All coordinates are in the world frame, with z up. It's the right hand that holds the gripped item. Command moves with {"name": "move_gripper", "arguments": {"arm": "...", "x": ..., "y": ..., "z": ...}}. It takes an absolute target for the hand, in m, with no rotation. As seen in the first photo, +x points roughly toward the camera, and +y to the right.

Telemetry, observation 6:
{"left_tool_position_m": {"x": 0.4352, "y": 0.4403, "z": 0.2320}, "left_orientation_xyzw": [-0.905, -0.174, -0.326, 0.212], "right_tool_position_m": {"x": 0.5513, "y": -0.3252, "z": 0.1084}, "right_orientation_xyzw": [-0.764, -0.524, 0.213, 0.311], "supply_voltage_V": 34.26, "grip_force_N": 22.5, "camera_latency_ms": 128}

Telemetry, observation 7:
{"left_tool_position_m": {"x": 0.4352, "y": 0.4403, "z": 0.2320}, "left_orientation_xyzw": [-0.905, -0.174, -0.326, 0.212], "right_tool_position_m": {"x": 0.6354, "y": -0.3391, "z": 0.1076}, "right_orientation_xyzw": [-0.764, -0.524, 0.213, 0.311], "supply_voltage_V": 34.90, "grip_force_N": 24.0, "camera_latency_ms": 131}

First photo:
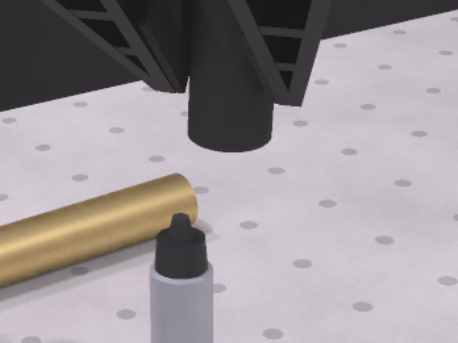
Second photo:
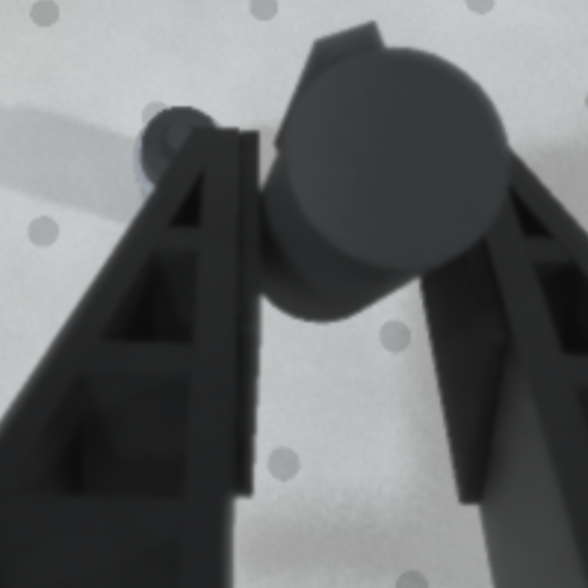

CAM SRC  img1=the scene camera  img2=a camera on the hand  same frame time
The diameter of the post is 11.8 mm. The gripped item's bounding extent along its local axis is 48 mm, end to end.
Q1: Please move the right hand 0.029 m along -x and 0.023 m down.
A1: {"name": "move_gripper", "arguments": {"arm": "right", "x": 0.6064, "y": -0.3391, "z": 0.0846}}
